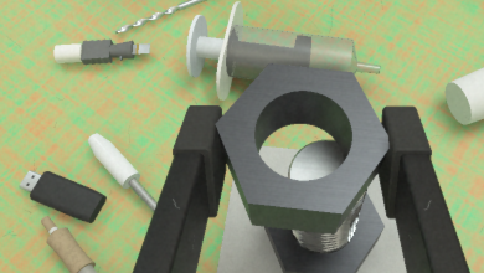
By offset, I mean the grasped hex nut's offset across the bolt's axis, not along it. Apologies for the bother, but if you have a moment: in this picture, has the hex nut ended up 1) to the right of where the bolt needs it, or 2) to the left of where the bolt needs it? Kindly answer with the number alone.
2

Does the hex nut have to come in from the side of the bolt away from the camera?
Yes

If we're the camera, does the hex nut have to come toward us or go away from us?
toward us

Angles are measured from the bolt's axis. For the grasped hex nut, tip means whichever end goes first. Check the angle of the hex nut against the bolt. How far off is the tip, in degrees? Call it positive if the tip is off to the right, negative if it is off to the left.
-2.1°

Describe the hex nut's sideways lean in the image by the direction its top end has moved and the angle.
Right, 2.1°
